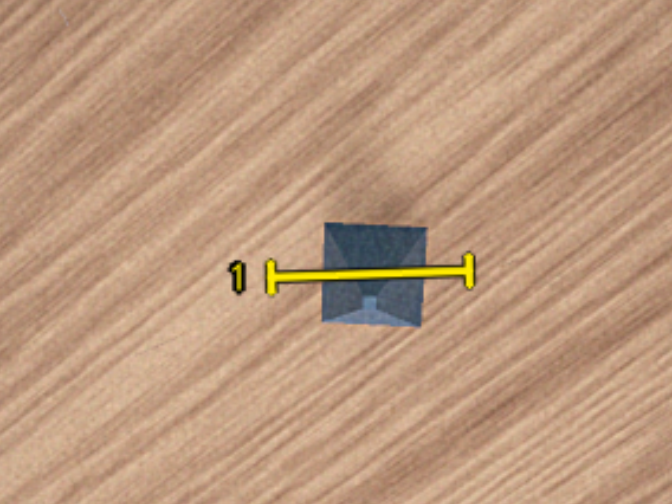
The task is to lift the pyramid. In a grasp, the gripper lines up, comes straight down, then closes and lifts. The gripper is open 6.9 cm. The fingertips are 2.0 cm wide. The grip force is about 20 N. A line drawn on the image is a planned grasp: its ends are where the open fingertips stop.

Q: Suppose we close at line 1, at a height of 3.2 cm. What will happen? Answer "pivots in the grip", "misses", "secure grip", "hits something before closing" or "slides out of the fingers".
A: secure grip
